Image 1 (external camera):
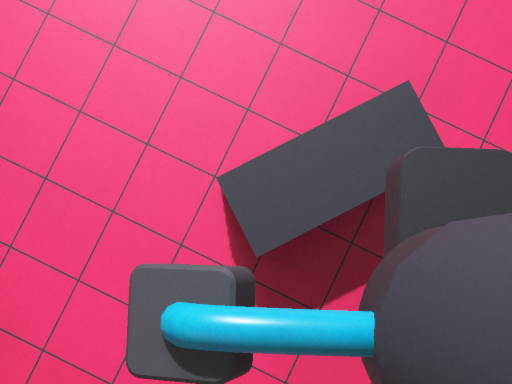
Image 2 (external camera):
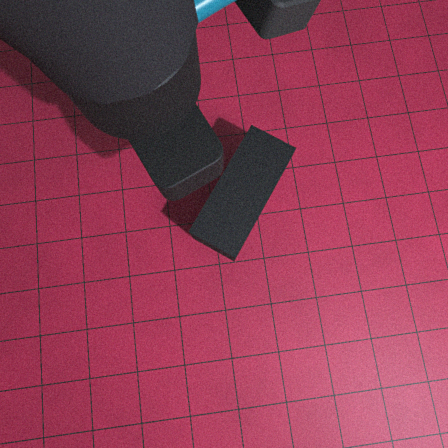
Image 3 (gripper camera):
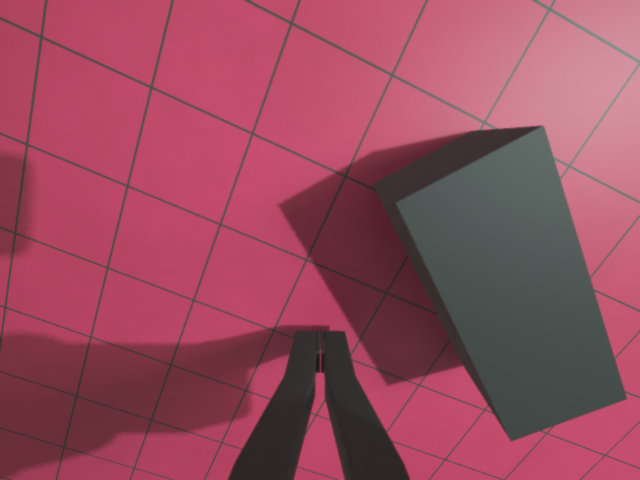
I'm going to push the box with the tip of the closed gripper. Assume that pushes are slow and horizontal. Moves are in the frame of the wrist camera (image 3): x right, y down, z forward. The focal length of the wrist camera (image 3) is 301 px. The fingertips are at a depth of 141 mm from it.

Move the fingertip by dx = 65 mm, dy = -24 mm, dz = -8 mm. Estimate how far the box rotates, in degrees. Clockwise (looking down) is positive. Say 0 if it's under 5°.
-27
